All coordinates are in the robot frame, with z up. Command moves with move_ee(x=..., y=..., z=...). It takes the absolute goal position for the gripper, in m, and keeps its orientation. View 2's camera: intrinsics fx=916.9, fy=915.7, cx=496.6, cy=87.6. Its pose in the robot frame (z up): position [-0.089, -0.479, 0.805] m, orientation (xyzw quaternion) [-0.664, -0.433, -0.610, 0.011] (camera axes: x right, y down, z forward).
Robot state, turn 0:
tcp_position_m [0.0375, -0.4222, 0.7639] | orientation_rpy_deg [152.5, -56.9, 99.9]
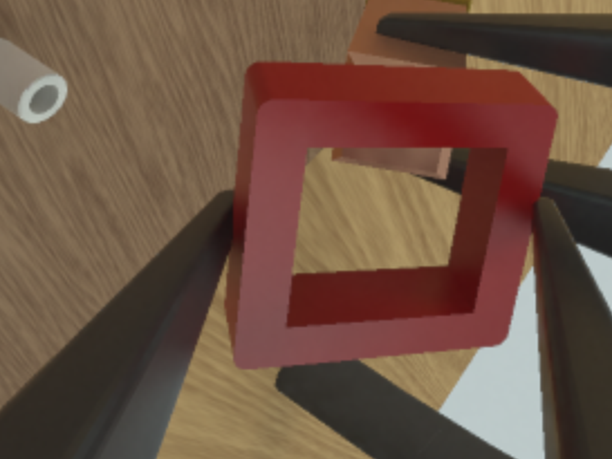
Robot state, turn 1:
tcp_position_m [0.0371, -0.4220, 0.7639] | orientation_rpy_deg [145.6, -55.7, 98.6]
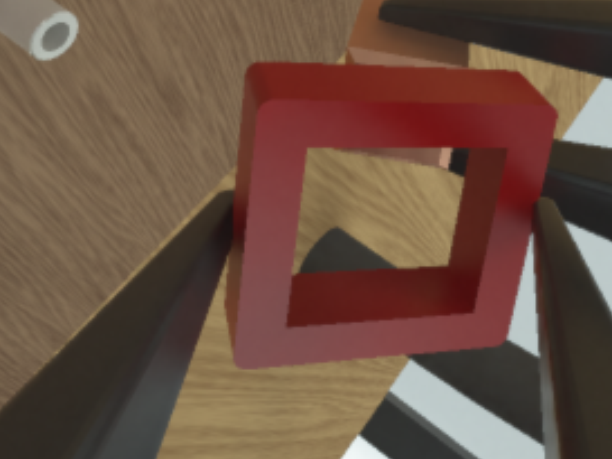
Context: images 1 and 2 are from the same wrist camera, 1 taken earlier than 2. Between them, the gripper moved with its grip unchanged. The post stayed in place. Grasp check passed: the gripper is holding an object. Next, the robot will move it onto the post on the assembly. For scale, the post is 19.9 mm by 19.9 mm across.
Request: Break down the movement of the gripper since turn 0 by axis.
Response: [-0.0004, 0.0002, 0.0000]
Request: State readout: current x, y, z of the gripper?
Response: [0.0371, -0.4220, 0.7639]
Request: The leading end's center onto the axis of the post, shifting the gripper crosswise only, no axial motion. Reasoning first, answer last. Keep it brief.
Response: Now at [0.0371, -0.4220, 0.7639]
Move by [-0.0071, 0.0040, -0.0002]
x: 0.0371 - 0.0071 = 0.0300
y: -0.4220 + 0.0040 = -0.4180
z: 0.7639 - 0.0002 = 0.7637
Final answer: move_ee(x=0.0300, y=-0.4180, z=0.7637)
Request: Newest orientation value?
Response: [145.6, -55.7, 98.6]
